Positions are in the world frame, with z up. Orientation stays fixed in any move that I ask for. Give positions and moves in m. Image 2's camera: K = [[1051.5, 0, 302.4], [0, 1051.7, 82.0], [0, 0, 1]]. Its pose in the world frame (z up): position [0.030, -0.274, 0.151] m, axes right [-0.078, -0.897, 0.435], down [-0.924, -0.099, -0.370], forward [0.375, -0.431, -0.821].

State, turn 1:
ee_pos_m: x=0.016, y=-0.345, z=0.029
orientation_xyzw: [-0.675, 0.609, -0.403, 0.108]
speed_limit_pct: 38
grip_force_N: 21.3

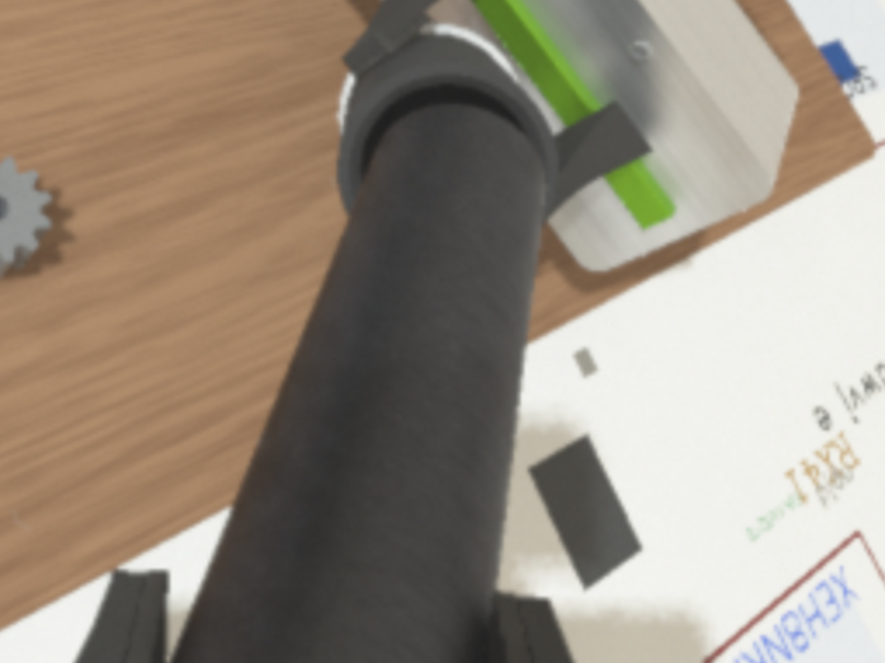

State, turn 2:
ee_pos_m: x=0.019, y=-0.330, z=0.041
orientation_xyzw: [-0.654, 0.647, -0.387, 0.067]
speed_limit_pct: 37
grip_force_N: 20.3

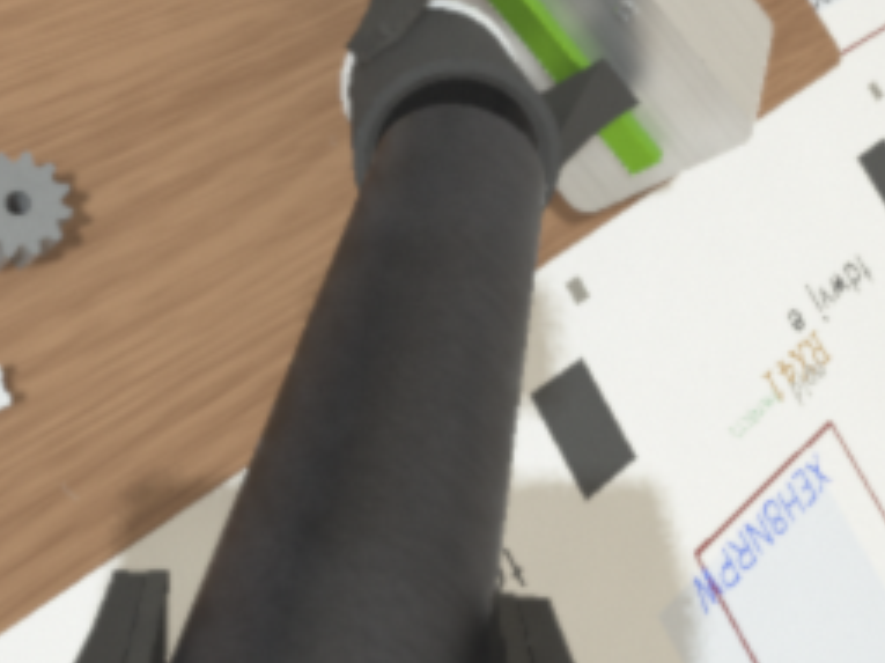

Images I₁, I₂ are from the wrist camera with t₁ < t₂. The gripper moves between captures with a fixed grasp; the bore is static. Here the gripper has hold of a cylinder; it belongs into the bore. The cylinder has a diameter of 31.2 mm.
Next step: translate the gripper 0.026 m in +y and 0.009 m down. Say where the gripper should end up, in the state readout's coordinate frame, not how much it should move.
x=0.019, y=-0.304, z=0.032
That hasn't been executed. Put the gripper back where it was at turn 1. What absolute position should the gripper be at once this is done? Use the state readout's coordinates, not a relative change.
x=0.016, y=-0.345, z=0.029
